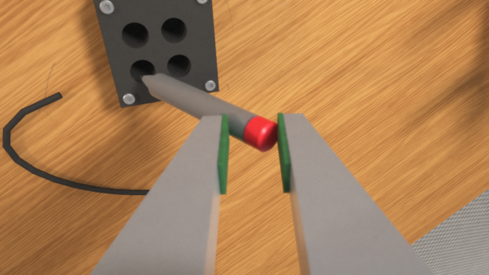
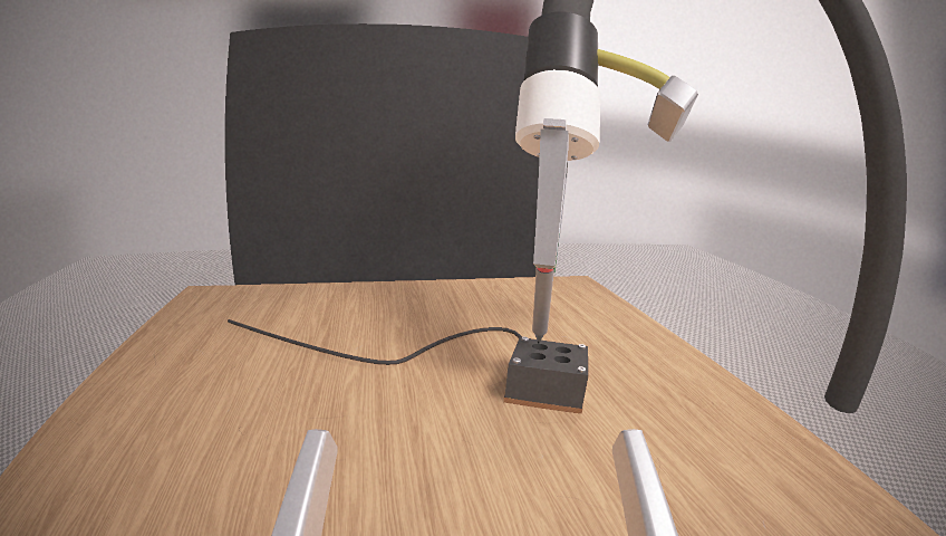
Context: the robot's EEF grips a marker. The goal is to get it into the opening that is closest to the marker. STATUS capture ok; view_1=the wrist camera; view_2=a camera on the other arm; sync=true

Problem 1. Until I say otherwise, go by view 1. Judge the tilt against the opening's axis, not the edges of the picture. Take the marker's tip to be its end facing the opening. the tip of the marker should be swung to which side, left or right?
right
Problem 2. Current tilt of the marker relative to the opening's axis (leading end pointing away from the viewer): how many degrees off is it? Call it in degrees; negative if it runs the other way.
1
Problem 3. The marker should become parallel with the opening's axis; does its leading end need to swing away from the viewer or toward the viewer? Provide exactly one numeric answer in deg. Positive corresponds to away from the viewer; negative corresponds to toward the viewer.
-1
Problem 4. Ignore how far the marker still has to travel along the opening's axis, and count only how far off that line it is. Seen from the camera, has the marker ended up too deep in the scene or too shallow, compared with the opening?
Too deep
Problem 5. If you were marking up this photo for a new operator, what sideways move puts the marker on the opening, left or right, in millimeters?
Right, 1.6 mm
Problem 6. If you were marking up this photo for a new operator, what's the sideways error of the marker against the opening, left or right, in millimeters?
Left, 1.6 mm
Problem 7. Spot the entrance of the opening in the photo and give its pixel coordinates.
(142, 71)
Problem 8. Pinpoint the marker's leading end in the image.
(140, 76)
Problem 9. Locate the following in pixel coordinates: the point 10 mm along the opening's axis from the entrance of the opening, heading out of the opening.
(144, 78)
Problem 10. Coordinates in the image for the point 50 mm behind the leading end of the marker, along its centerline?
(200, 105)
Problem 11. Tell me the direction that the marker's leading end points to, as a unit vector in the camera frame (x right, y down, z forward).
[-0.72, -0.36, 0.59]
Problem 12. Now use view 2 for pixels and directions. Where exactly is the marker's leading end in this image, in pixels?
(538, 342)
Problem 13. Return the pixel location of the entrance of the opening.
(539, 346)
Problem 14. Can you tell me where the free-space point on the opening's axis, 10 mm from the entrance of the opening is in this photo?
(541, 335)
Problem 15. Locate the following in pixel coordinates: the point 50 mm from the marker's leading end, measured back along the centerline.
(542, 300)
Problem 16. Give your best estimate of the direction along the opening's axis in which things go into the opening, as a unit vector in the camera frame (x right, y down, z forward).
[-0.06, 0.97, 0.22]
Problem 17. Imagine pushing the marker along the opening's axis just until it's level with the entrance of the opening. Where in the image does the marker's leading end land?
(538, 345)
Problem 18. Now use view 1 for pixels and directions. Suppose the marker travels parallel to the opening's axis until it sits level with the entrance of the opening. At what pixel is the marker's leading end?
(140, 74)
